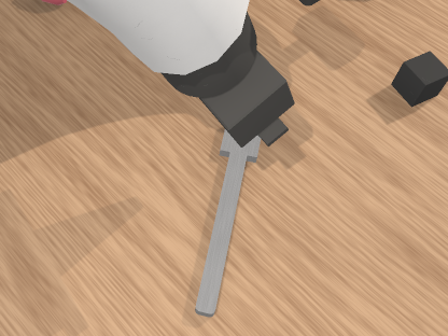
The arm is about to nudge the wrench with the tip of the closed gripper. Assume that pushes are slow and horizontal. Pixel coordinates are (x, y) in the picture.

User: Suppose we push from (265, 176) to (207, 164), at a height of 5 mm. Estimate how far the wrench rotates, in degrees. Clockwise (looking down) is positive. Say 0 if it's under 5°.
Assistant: -25
